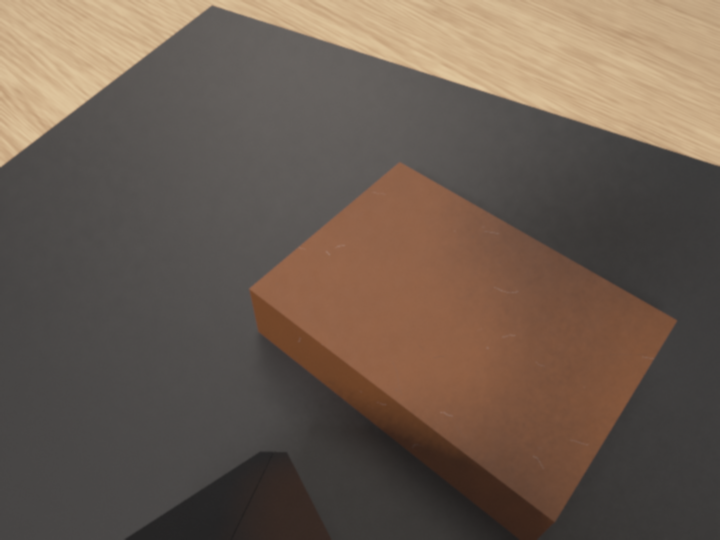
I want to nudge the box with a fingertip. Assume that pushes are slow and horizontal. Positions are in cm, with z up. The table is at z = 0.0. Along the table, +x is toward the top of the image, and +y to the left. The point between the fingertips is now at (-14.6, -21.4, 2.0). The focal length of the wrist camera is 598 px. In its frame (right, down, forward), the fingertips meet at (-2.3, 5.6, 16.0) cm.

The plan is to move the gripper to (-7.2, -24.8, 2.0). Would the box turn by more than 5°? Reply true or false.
true

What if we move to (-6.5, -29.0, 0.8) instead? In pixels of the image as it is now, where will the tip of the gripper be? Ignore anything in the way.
(503, 270)

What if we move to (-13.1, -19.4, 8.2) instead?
(151, 300)
